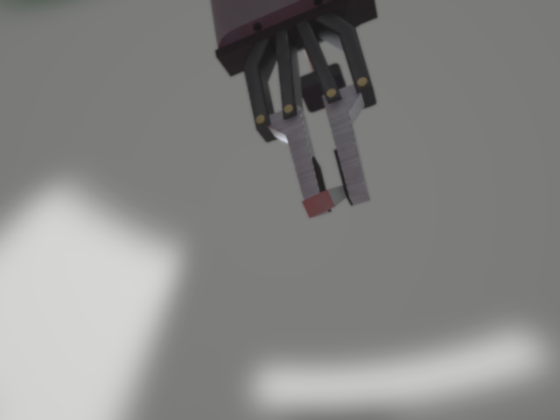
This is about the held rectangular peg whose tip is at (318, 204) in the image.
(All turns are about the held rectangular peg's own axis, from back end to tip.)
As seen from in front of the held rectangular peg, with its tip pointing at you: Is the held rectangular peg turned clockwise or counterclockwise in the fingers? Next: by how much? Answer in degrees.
8° counterclockwise
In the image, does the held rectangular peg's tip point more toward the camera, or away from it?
Toward
